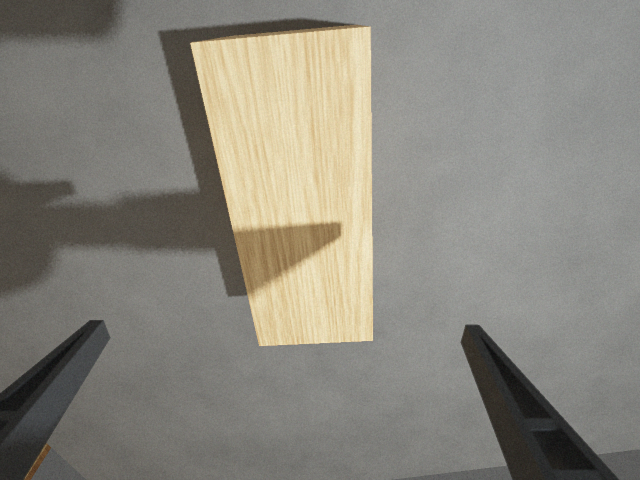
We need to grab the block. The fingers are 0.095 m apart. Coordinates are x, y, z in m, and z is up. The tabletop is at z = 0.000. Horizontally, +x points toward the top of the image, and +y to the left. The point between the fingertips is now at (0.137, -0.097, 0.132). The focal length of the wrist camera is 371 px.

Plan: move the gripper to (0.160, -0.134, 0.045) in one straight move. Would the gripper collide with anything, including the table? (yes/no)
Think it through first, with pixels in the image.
Path of the gripper's tip: (284, 331) to (384, 148)
Height above the table: 0.132 m to 0.045 m
After 0.080 m, a finger hits the block at (257, 176).
Answer: yes

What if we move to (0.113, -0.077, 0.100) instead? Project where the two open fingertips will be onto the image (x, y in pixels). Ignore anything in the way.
(117, 314) and (370, 317)

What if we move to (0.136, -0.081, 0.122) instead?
(70, 306) and (394, 310)

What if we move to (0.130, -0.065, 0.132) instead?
(0, 345) and (342, 349)

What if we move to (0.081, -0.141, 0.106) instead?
(288, 386) and (524, 389)
